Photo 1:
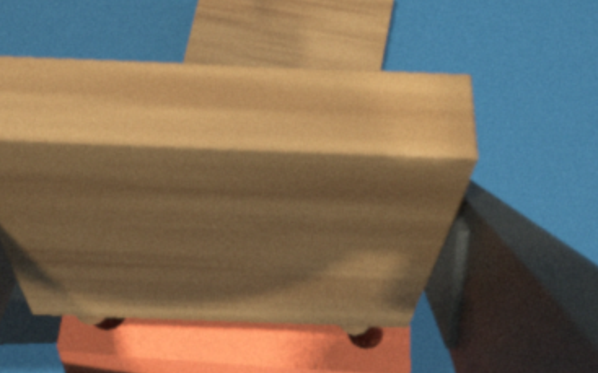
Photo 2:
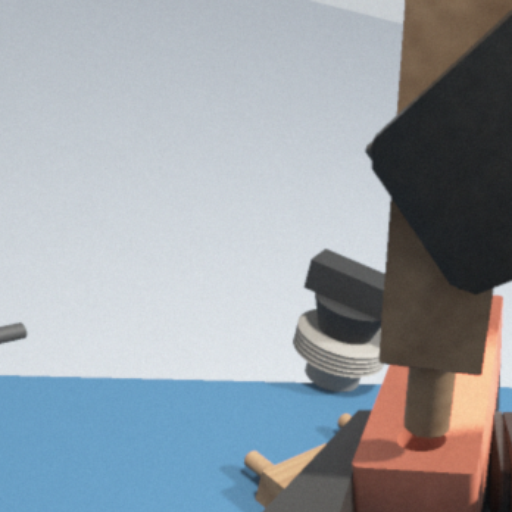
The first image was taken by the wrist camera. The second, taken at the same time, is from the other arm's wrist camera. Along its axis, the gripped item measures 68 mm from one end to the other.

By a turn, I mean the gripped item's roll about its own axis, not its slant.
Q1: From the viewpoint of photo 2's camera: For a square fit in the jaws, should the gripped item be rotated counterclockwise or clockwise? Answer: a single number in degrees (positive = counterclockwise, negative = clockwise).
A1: 2
